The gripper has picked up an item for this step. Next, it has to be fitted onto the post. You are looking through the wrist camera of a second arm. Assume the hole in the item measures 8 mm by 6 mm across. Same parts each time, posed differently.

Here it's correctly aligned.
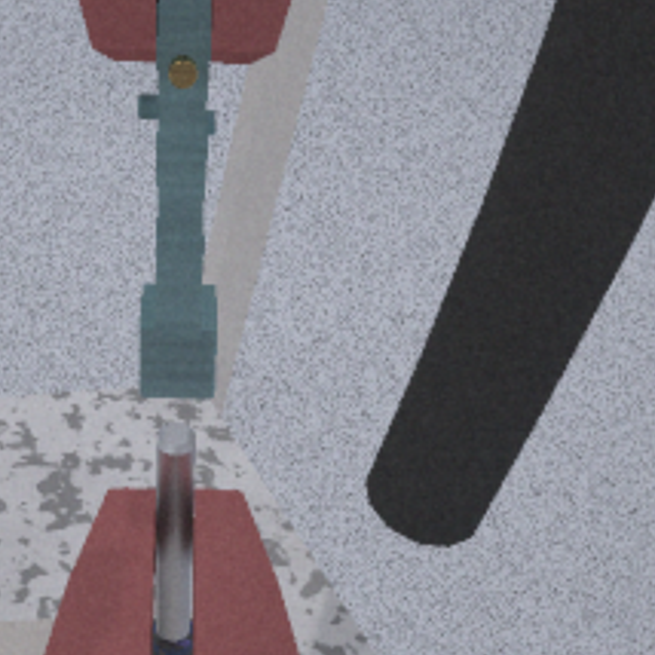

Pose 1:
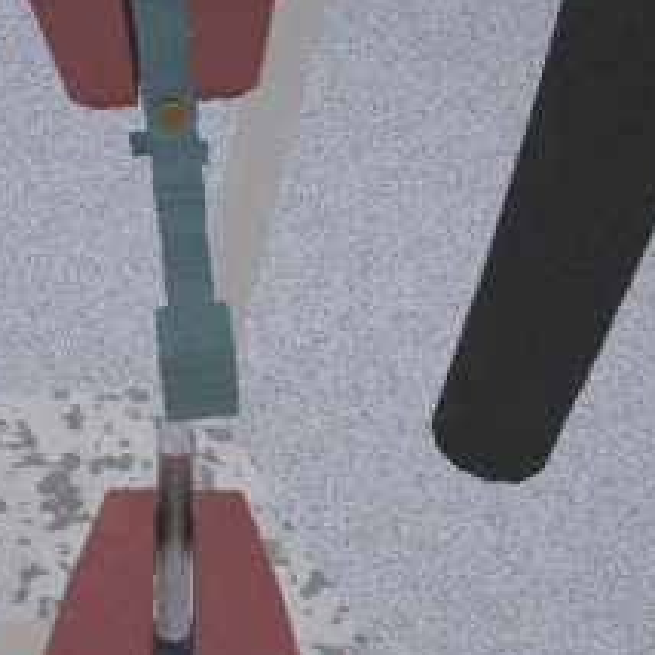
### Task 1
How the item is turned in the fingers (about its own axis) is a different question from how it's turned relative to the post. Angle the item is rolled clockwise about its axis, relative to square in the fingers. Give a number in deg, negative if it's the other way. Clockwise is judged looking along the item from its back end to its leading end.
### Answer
-3.2

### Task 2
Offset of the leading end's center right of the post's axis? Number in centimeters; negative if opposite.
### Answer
0.32

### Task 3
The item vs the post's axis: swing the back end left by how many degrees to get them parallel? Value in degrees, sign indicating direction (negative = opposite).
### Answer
-6.3

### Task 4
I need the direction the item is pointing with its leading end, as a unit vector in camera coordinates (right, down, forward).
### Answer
[0.09, 0.80, 0.59]

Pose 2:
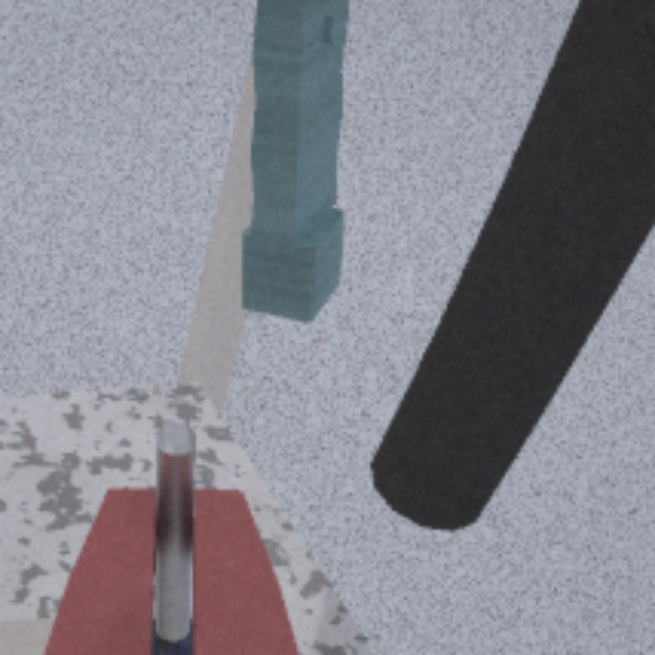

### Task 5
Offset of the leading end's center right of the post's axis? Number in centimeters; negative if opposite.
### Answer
1.47

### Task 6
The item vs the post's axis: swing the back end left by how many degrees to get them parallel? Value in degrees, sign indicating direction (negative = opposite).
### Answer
-2.1

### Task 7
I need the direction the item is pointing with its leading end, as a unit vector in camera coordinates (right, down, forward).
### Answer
[0.02, 0.84, 0.55]

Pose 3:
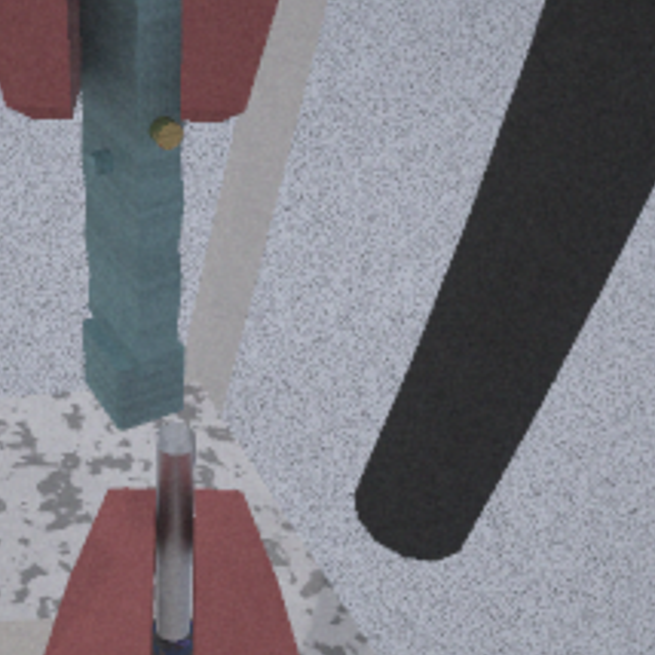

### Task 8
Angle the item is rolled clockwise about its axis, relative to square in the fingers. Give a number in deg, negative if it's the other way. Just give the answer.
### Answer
-28.6

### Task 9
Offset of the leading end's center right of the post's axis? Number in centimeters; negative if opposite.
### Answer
-0.60

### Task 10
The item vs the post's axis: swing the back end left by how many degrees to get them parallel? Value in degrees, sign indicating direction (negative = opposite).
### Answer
-0.1

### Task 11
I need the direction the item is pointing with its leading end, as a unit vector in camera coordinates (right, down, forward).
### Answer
[-0.02, 0.76, 0.64]

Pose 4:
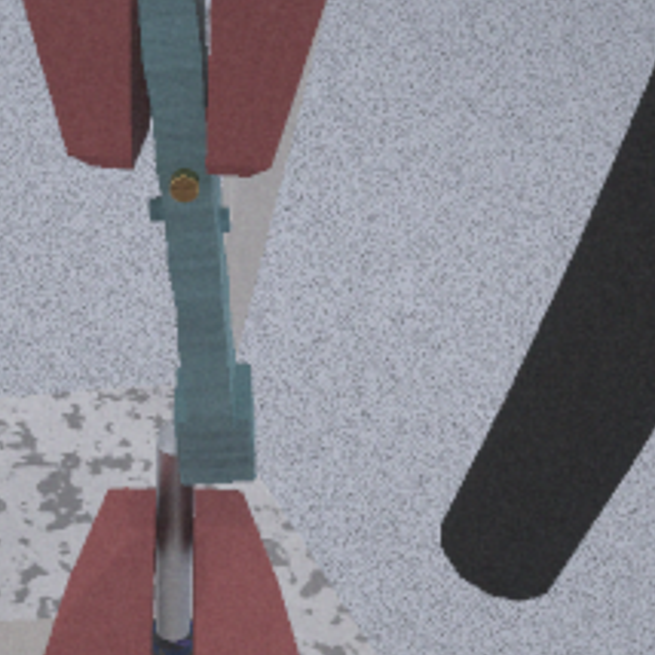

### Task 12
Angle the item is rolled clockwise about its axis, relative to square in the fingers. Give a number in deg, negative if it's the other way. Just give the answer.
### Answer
-4.7

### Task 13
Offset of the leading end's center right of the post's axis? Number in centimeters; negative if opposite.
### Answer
0.60

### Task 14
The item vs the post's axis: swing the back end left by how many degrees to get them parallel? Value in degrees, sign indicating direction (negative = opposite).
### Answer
-6.5

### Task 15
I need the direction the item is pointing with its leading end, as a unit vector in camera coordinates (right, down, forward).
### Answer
[0.10, 0.81, 0.58]

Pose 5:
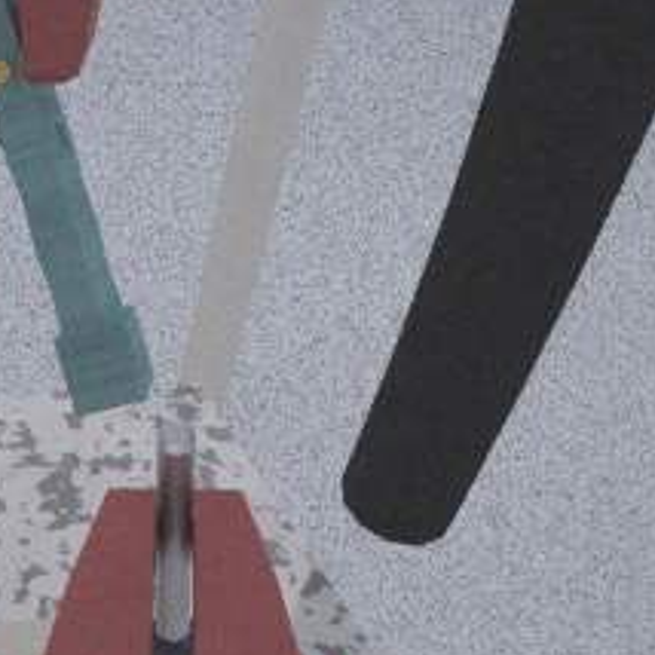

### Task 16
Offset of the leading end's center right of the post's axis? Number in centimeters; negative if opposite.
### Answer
-0.82

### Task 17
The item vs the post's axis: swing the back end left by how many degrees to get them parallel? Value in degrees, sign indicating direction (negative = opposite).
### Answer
-16.3

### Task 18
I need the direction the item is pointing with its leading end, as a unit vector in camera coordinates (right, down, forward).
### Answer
[0.27, 0.94, 0.21]
